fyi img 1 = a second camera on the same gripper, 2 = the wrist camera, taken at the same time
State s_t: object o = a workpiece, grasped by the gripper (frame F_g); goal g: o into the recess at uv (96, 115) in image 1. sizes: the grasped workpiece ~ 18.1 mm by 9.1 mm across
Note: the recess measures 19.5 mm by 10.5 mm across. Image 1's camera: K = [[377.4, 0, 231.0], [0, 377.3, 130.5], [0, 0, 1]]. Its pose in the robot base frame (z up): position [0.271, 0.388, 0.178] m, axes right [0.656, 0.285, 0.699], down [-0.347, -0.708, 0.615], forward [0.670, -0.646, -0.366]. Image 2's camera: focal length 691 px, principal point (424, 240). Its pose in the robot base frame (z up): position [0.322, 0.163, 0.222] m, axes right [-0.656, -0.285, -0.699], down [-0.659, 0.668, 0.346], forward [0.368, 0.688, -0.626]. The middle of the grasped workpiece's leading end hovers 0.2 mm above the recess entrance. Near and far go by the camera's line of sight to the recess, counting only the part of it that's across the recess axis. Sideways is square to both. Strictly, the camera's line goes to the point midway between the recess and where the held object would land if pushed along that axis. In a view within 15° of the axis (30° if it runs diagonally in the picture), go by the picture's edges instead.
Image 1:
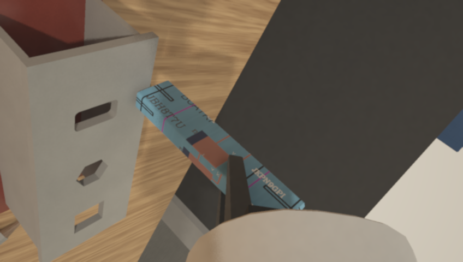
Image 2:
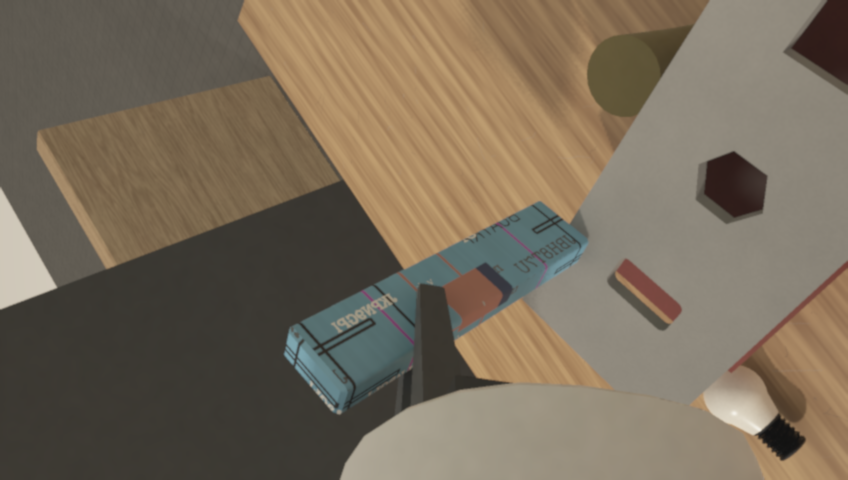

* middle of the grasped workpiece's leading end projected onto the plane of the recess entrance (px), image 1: (151, 92)
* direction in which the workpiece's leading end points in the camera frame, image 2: [0.70, -0.34, 0.63]
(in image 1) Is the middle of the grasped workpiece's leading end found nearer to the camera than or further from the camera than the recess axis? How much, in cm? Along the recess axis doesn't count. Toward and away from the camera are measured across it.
further, 1.5 cm
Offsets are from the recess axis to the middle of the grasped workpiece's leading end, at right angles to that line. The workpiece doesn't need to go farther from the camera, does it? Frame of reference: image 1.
No, it doesn't.
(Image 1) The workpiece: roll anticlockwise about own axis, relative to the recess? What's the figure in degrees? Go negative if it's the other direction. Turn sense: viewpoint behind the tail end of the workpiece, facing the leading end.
3
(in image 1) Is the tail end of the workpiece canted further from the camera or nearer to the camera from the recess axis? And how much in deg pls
further, 1°
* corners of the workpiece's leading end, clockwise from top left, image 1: (137, 92), (166, 80), (164, 92), (136, 104)
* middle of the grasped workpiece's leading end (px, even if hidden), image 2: (559, 230)
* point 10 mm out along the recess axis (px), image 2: (622, 310)
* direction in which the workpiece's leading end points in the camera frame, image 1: [-0.70, -0.62, 0.36]
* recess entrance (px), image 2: (643, 294)
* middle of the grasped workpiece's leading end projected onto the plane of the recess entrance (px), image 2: (559, 230)
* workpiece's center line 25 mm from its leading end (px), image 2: (501, 263)
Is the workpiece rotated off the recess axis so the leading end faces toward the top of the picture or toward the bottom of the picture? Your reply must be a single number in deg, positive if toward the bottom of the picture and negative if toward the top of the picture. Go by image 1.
0
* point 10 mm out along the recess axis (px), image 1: (110, 130)
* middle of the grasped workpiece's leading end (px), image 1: (151, 92)
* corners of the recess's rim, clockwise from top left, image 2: (623, 255), (685, 308), (662, 333), (604, 281)
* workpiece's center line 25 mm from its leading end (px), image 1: (187, 126)
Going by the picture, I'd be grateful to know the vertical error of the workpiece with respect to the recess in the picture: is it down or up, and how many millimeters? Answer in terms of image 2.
Up, 26 mm
